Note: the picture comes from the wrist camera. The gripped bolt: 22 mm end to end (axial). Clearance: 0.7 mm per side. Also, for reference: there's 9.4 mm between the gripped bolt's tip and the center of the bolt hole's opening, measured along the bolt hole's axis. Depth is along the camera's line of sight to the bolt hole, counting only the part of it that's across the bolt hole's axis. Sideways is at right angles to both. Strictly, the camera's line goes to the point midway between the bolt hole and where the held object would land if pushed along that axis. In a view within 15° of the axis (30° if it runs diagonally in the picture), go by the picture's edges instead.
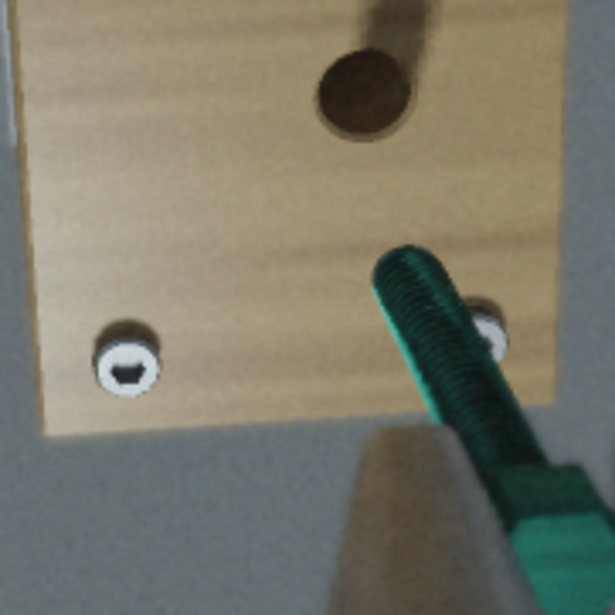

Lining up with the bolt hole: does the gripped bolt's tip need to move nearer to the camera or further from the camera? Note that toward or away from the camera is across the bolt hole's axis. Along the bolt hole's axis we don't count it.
Nearer

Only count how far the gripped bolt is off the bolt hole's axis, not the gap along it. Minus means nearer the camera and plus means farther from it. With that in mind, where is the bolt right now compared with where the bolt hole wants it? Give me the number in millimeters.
+5.4 mm
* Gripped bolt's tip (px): (406, 276)
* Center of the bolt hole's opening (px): (365, 95)
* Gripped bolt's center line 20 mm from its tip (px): (543, 544)
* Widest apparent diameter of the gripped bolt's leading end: 75 px
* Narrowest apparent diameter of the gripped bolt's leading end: 65 px
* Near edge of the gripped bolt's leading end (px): (390, 247)
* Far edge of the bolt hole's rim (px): (385, 132)
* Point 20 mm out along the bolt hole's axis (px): (476, 288)
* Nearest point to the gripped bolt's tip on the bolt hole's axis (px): (411, 174)
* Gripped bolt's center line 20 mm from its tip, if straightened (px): (541, 544)
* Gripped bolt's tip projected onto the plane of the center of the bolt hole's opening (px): (362, 188)
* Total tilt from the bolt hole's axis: 0.3°
